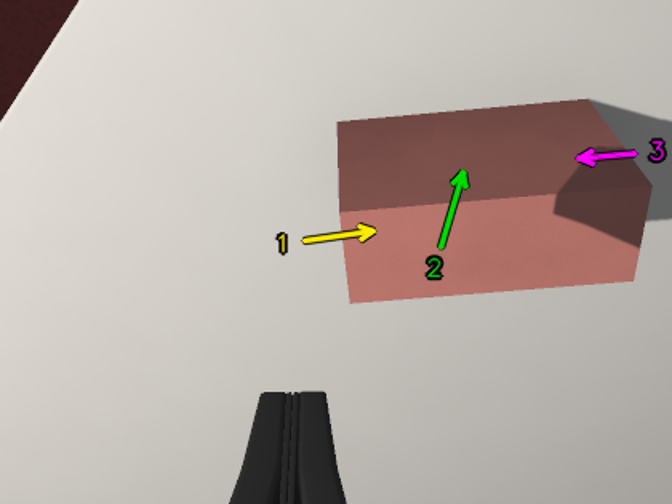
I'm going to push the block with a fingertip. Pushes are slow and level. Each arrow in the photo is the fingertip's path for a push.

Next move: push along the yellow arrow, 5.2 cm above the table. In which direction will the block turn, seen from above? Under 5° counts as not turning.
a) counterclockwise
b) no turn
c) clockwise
b
